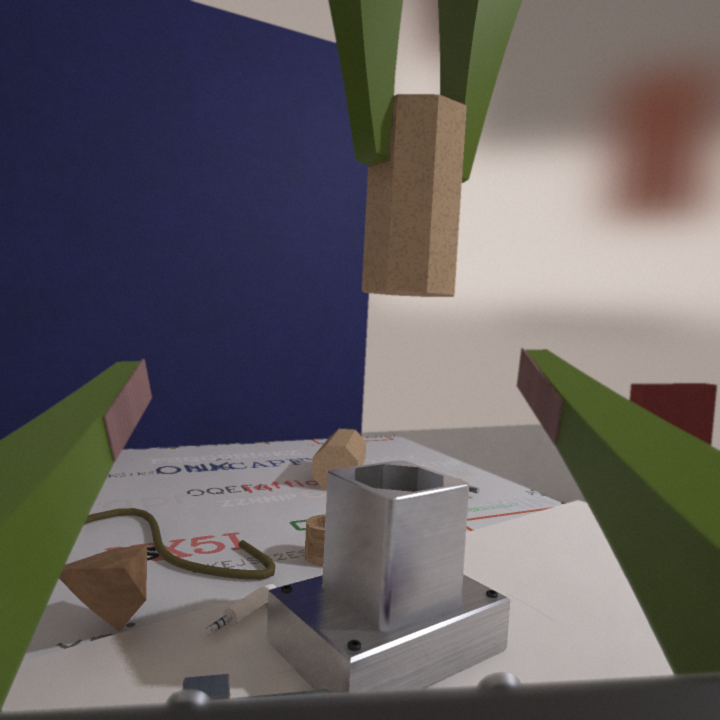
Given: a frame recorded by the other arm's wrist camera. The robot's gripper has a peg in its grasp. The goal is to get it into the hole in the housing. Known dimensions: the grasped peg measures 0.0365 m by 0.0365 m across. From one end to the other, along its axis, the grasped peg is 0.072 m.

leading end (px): (408, 294)
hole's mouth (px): (397, 476)
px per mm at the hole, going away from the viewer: 0.7
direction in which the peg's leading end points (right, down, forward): [-0.05, 1.00, 0.07]
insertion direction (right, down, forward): [-0.05, 1.00, 0.07]
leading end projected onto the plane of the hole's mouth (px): (397, 475)
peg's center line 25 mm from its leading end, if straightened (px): (412, 231)

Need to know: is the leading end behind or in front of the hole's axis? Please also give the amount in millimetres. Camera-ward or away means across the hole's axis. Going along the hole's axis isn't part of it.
1.7 mm behind

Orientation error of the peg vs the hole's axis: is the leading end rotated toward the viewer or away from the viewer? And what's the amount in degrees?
0°
